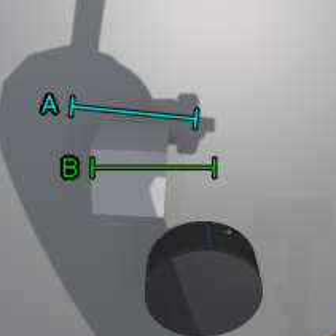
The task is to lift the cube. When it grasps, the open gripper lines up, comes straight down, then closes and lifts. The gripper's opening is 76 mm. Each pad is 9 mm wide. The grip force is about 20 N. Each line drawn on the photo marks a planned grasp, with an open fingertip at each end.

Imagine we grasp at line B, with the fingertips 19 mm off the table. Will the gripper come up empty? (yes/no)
no
